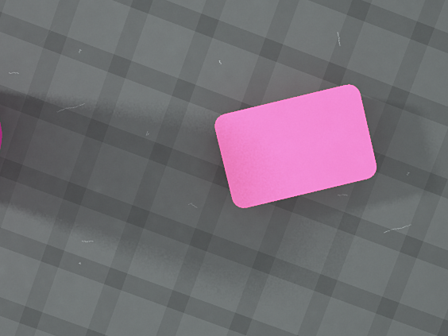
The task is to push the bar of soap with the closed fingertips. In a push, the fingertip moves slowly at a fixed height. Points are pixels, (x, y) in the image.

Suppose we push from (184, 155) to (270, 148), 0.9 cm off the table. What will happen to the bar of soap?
It slides along with almost no turn.
